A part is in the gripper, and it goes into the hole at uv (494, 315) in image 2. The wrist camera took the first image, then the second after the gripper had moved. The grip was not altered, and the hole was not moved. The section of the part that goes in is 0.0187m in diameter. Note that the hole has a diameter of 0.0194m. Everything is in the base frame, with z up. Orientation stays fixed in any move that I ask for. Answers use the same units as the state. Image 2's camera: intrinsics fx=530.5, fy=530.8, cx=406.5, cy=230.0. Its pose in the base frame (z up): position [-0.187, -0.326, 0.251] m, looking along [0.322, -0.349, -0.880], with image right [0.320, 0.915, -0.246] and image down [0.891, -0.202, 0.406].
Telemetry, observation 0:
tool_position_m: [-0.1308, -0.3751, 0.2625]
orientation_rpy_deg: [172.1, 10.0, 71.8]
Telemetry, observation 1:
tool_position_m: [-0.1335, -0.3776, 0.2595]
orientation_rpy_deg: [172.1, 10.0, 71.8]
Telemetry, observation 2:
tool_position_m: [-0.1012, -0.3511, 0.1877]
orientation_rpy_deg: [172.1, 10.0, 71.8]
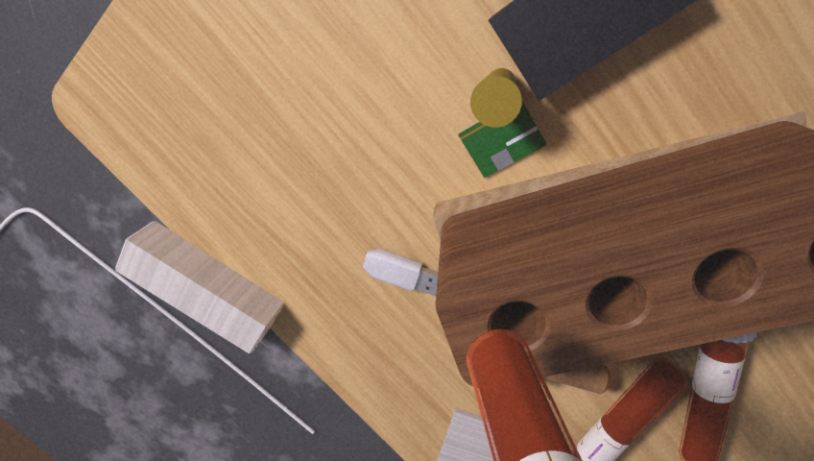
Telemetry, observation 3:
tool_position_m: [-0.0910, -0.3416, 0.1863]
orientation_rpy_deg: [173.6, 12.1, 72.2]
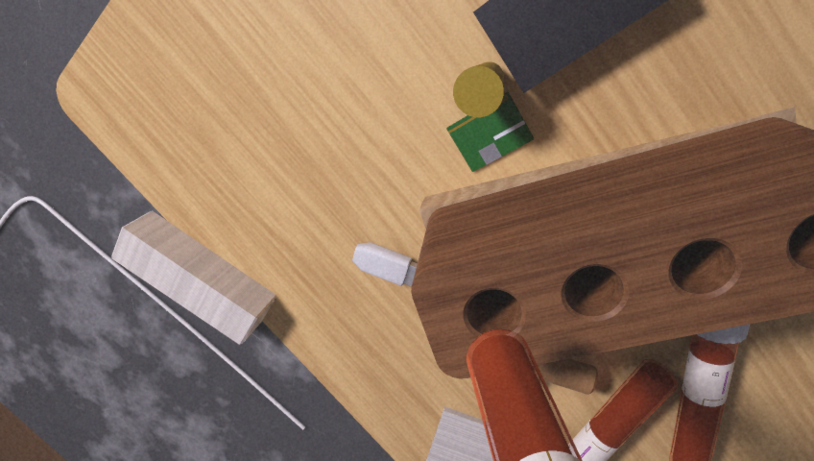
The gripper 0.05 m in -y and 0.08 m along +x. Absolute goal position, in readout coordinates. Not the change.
[-0.0110, -0.3916, 0.1863]

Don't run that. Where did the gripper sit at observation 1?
[-0.1335, -0.3776, 0.2595]

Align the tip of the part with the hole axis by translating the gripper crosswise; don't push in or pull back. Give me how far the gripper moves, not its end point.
[0.0053, -0.0017, 0.0002]
